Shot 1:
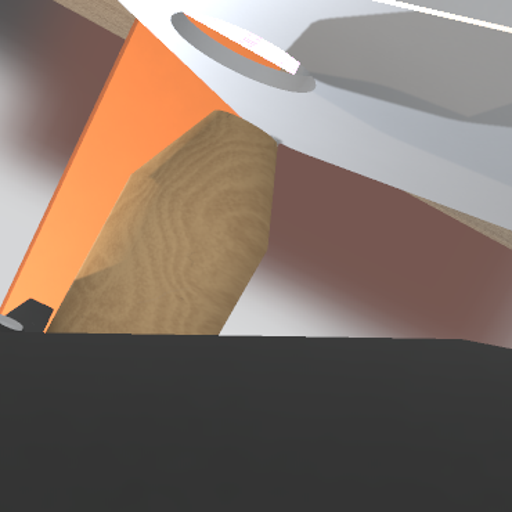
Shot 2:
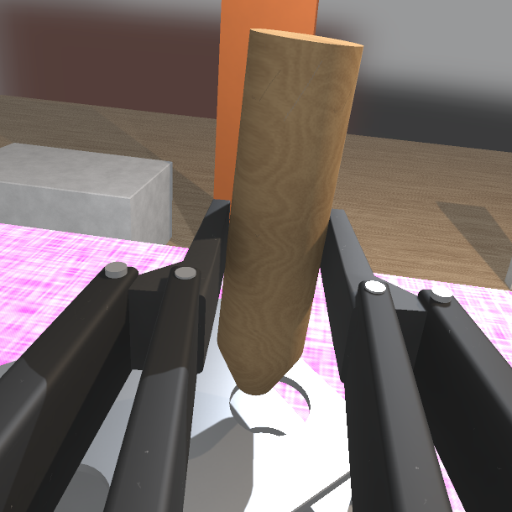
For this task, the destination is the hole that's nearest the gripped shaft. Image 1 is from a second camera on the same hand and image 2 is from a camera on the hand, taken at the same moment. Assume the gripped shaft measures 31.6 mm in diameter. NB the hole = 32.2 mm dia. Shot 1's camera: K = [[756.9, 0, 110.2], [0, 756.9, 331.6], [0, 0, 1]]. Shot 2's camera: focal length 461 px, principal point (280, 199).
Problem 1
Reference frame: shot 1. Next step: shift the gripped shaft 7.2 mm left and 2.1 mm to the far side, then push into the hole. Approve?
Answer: No. Swing the gripped shaft's tail end 3° right, pivoting on its leading end. Then make that move, and guide it straight in.
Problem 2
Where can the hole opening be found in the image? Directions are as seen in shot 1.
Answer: (242, 54)
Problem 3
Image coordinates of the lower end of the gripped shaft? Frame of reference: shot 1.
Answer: (245, 128)
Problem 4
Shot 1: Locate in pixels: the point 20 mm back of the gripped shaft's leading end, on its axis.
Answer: (196, 217)
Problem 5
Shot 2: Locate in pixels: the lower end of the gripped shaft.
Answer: (254, 380)
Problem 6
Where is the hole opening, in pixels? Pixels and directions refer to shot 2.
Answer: (270, 402)
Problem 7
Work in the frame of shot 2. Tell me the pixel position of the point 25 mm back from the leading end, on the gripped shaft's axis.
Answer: (262, 327)
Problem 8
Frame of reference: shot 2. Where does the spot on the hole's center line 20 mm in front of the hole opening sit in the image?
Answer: (274, 361)
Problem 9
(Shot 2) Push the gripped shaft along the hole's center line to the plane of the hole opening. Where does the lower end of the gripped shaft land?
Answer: (252, 406)
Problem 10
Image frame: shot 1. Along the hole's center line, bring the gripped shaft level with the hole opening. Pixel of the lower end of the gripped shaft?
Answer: (275, 67)
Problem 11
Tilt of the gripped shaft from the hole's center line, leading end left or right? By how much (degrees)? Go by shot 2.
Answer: 3° left
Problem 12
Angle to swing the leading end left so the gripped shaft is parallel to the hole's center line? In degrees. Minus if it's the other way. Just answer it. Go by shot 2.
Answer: -3
